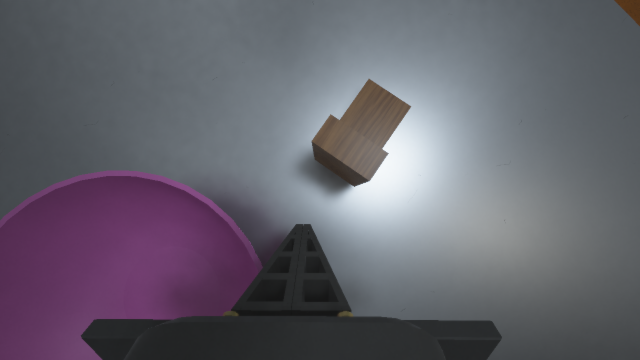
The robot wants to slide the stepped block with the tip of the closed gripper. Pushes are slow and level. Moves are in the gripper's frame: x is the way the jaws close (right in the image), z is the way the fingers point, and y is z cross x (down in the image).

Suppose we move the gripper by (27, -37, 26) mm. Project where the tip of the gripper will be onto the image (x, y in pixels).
(351, 148)

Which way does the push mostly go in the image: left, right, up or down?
up

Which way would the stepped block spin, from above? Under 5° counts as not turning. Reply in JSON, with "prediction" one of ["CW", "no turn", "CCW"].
{"prediction": "no turn"}
